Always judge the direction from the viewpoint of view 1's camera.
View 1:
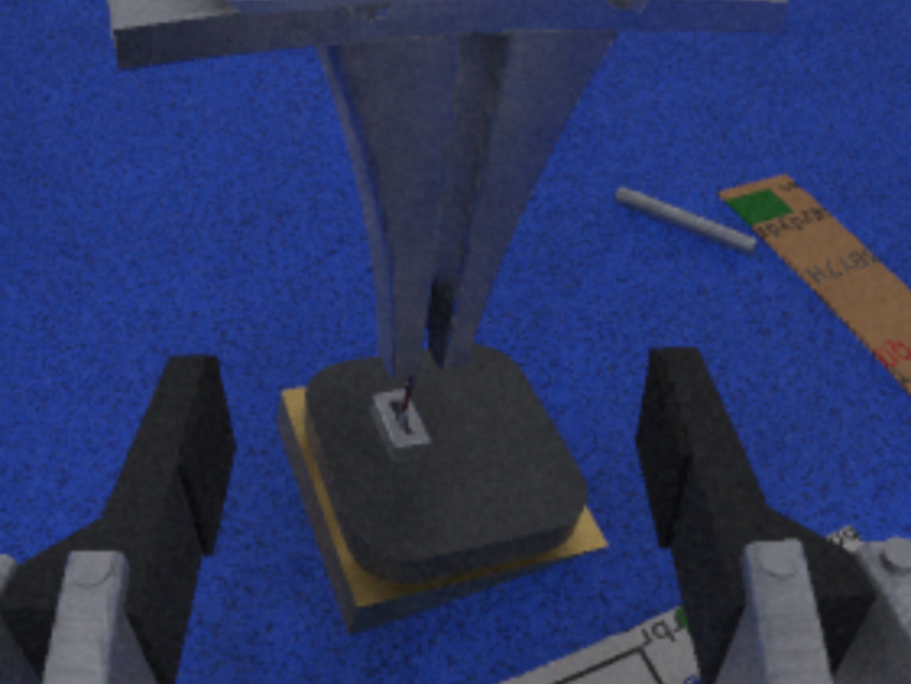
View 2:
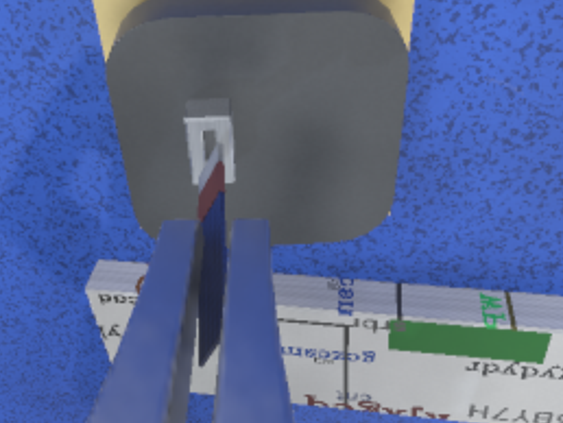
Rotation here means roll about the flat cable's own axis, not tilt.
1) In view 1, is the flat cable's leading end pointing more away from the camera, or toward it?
away

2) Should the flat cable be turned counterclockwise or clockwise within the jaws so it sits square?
counterclockwise

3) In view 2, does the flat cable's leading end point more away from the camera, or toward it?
away
